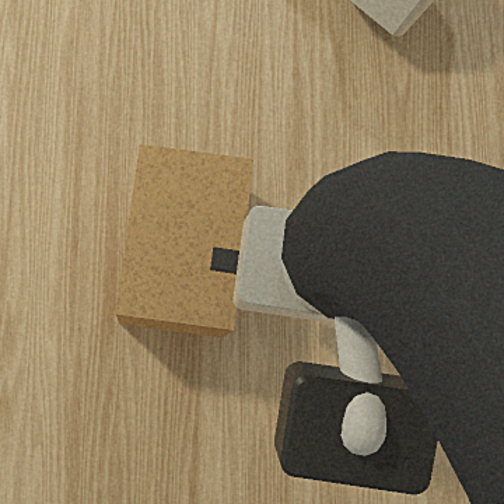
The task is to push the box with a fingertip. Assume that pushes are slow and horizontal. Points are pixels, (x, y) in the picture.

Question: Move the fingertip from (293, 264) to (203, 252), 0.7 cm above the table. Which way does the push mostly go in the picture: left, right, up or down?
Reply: left

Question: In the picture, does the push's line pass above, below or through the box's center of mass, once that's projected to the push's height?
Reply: Through it

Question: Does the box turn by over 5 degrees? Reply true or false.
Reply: false
